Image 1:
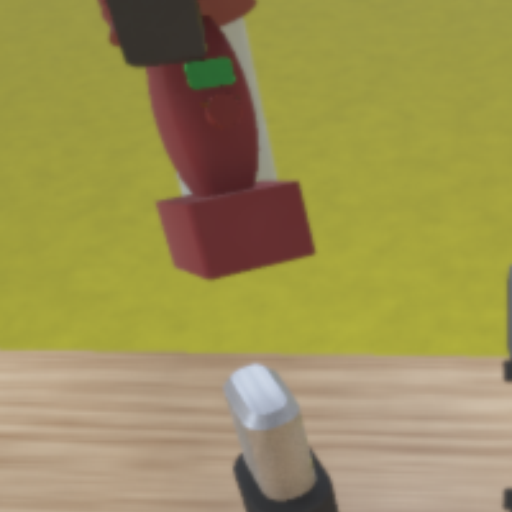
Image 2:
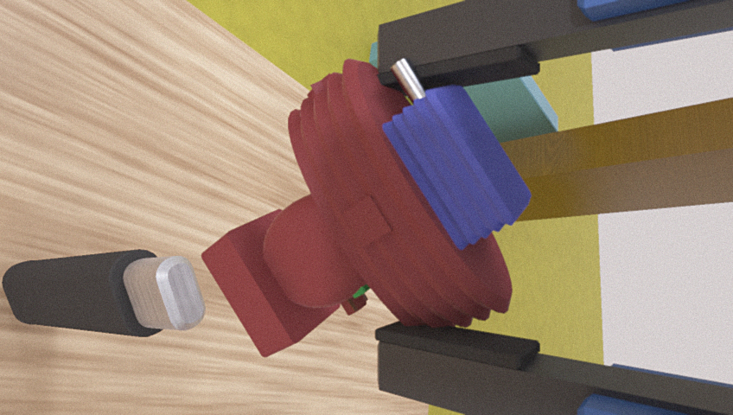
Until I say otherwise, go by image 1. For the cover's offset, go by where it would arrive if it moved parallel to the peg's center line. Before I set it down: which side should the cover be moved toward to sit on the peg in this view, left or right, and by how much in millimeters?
Left, 3 millimeters
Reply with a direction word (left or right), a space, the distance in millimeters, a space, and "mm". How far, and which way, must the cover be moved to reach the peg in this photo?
left 3 mm
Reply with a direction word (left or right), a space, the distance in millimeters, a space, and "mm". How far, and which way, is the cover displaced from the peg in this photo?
right 3 mm
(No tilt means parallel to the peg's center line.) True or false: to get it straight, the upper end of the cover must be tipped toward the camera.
True
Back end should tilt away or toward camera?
toward
